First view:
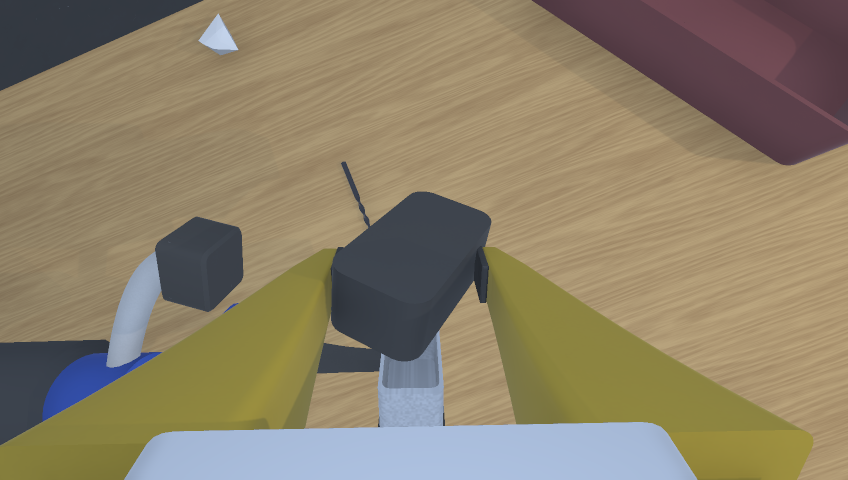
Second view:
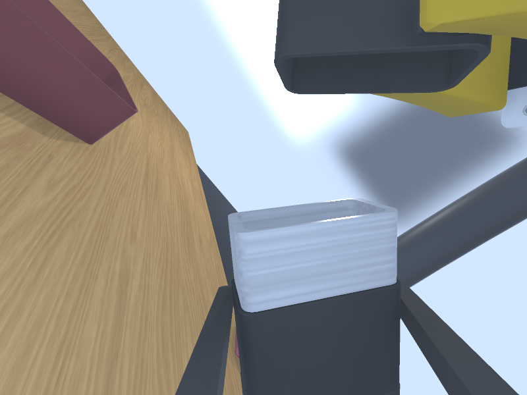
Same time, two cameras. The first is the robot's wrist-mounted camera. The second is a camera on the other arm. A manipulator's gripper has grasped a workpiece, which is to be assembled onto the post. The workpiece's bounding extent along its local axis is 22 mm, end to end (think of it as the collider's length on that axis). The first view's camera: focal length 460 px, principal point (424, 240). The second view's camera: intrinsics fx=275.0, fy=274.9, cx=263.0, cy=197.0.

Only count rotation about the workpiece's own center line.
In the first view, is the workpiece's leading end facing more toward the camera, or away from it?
Away
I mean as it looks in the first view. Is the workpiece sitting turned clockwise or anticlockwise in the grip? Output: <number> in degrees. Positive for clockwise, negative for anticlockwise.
29
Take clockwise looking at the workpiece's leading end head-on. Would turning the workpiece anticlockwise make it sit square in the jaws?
No
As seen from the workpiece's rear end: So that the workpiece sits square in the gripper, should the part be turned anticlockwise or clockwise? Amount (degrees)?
29 deg anticlockwise
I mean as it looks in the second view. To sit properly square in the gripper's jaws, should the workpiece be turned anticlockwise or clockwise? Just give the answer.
Clockwise
